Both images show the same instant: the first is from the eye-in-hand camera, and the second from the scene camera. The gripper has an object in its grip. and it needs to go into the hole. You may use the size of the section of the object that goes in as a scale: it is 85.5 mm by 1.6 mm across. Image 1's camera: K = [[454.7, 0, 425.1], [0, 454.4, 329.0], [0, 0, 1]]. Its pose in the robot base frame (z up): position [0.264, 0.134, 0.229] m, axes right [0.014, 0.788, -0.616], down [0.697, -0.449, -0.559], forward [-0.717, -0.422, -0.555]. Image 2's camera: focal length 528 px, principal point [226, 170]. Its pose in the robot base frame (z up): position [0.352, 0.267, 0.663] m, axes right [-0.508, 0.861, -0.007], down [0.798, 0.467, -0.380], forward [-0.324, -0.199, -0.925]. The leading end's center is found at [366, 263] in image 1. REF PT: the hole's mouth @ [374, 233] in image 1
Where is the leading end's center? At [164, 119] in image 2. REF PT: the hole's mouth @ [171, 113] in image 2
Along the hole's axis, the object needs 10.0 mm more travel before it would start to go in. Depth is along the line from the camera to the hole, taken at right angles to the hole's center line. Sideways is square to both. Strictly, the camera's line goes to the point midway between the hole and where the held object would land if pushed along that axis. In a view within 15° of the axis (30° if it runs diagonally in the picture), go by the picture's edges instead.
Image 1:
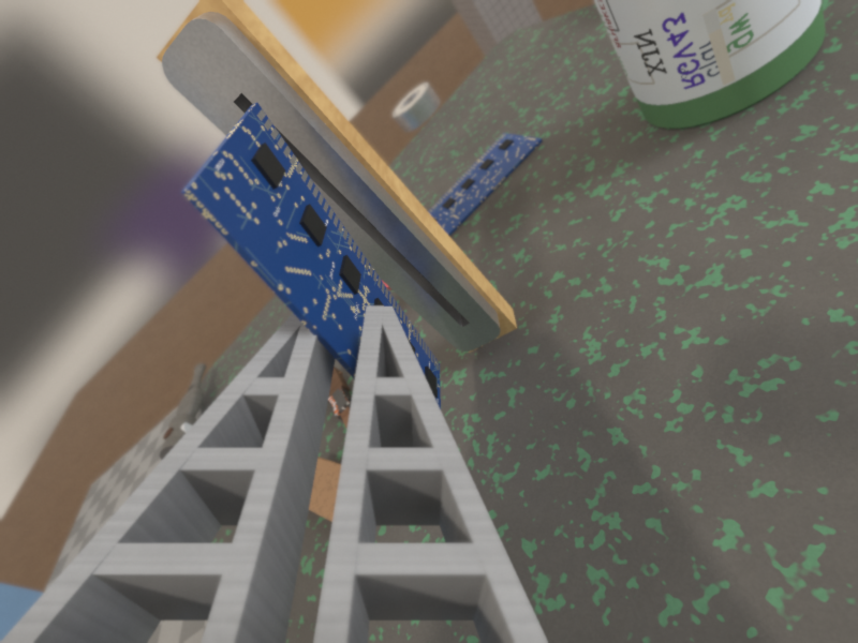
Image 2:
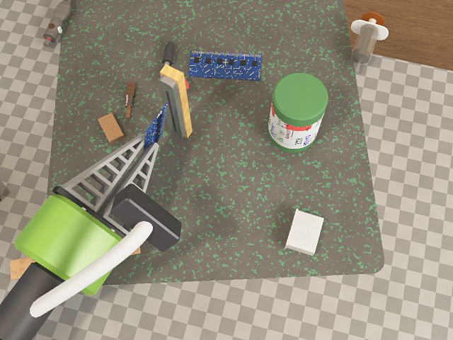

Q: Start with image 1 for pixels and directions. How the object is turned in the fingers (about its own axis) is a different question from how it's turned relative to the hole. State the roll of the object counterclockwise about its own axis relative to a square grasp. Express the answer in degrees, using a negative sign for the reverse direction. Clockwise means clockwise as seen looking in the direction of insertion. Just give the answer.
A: 26

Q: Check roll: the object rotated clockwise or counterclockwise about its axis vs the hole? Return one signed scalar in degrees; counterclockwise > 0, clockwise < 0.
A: -12

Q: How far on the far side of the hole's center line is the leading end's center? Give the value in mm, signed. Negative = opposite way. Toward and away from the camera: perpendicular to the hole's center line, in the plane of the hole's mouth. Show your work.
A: Image 1: leading end at [366, 263], hole at [374, 233]
Image 2: leading end at [164, 119], hole at [171, 113]
Let g be the gap along the axis, d the offset away from image 1's camera, and s the offset to the right in image 1
s ≈ -1.0 mm
In image 1 it looks 7.6 mm out along the axis: 0.54 g + 0.84 d + 0.01 s = 7.6
In image 2 it looks 10.0 mm out along the axis: 0.94 g + 0.31 d + 0.17 s = 10.0
Solving: g = 9.9 mm, d = 2.7 mm
Final answer: 2.7
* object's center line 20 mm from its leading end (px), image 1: [358, 315]
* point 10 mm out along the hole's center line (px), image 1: [371, 255]
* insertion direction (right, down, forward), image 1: [-0.01, -0.70, 0.72]
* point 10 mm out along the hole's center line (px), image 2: [166, 120]
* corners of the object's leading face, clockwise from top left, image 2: [166, 103], [167, 104], [162, 134], [161, 133]
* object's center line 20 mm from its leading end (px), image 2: [153, 134]
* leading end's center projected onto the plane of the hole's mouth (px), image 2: [169, 112]
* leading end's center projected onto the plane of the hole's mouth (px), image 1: [369, 241]

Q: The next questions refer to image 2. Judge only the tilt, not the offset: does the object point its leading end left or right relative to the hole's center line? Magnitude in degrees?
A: 1° right

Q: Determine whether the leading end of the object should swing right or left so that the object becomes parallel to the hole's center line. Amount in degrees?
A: 1° left

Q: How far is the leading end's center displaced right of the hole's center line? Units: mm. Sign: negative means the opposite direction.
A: -2.1
